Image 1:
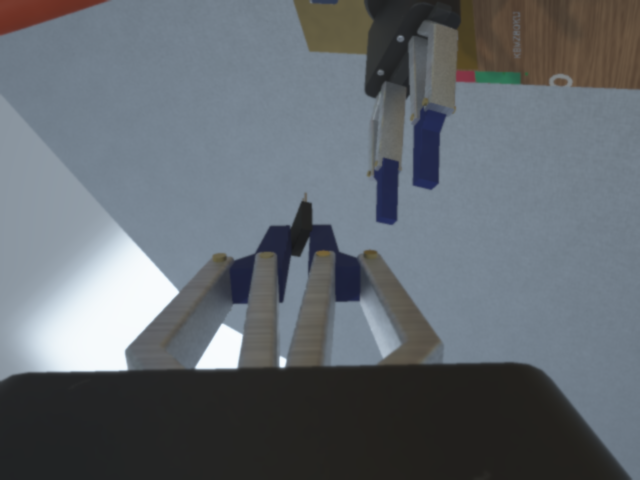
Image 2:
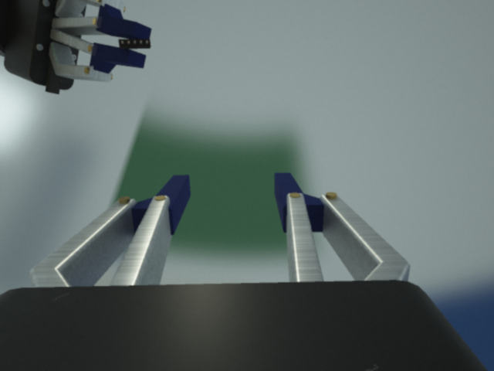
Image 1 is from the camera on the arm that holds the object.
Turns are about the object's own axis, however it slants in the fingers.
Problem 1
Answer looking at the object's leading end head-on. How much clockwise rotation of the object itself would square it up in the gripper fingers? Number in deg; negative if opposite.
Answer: +18
